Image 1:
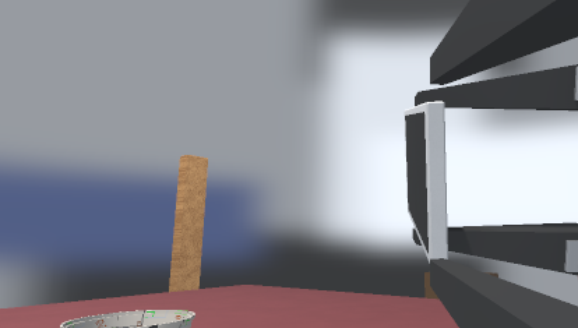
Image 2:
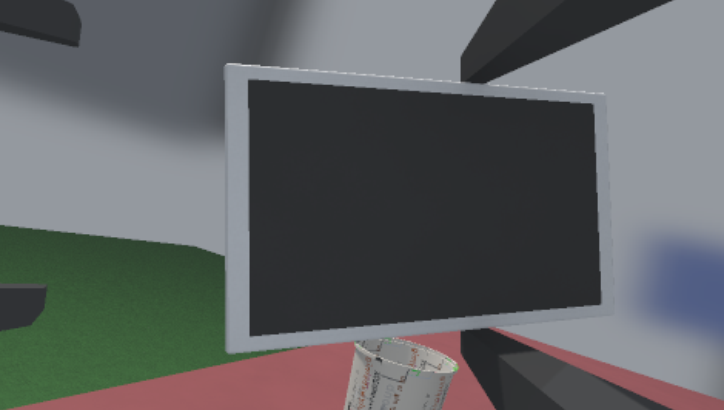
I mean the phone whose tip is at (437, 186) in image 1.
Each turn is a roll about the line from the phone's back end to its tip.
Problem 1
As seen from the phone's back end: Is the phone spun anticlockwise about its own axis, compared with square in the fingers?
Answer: no

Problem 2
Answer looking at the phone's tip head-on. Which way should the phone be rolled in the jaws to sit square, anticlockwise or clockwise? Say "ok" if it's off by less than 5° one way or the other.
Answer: ok
